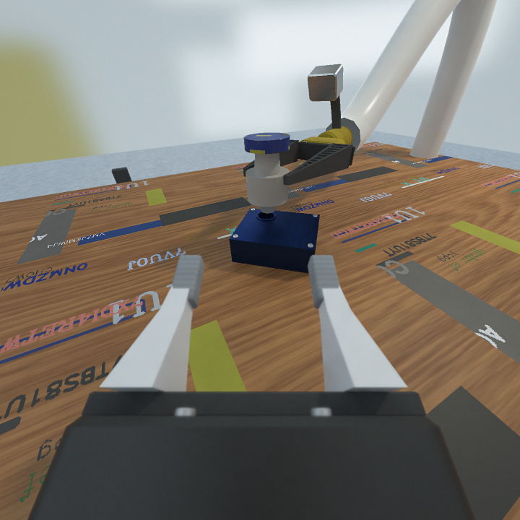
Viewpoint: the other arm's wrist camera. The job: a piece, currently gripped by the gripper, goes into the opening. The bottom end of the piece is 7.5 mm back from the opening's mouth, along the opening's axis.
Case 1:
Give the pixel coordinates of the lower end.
(268, 210)

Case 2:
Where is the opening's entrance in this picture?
(266, 215)

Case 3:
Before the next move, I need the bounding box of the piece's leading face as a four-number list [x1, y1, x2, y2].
[261, 207, 274, 213]

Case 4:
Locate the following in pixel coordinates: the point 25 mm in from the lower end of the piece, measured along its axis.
(267, 189)

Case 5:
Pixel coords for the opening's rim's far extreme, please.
(266, 211)

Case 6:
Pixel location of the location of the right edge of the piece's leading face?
(274, 210)

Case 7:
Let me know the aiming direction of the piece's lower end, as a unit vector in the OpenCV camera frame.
[0.04, 0.79, 0.61]

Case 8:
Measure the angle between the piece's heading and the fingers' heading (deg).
90

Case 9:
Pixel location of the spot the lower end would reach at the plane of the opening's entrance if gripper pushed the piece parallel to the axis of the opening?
(268, 215)

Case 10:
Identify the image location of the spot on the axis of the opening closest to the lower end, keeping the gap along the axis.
(265, 209)

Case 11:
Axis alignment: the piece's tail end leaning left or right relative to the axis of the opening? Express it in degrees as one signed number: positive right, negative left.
-1

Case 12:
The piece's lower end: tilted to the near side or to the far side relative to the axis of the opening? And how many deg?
0 degrees

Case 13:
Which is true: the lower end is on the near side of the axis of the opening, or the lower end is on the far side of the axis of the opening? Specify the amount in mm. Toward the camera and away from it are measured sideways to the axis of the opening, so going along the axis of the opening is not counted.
Can't tell exactly from this view: probably between 11.0 mm to the near side and 1.0 mm to the far side. A closer look or another angle would help.
